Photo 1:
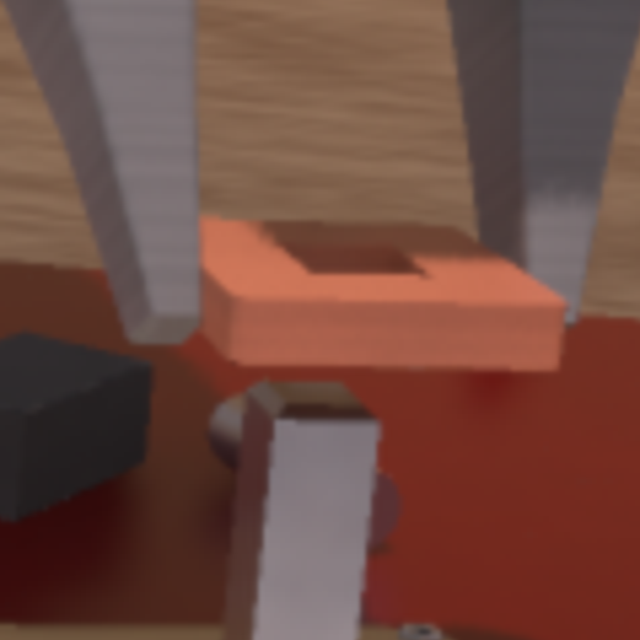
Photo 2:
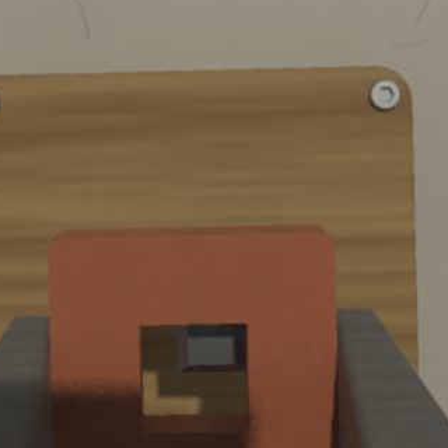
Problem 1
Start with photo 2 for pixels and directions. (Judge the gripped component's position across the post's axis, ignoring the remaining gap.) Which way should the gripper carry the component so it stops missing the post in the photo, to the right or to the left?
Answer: It should carry it to the right.
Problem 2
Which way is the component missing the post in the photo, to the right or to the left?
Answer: It's missing it to the left.
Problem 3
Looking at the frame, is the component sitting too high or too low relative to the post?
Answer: Too low
